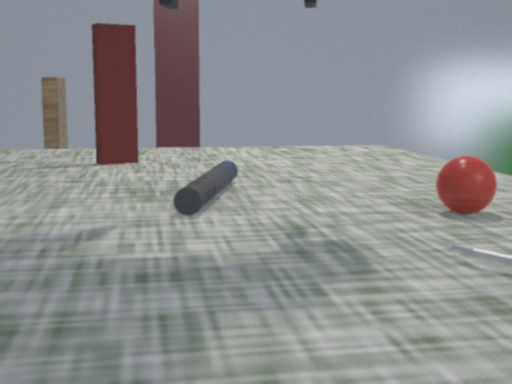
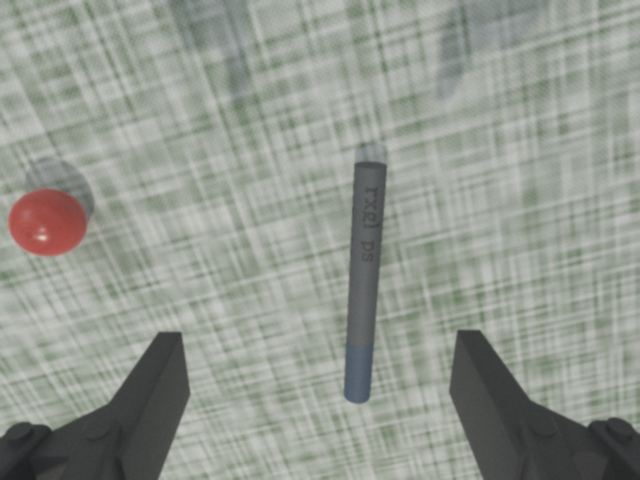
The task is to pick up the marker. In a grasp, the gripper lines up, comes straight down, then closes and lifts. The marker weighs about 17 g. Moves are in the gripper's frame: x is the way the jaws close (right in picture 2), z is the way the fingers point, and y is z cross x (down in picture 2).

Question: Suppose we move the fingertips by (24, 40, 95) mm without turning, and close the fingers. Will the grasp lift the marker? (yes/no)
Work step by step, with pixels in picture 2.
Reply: Open fingertips: (293, 307) and (438, 306)
Their height above the table: 22 mm
Way in: clear.
Between the pads: nothing. They close 6 mm short of it.
Answer: no

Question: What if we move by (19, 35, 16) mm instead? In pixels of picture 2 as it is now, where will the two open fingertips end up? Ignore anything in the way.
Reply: (267, 418) and (484, 417)

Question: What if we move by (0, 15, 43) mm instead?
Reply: (221, 323) and (417, 322)

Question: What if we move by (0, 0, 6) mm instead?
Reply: (192, 350) and (446, 348)
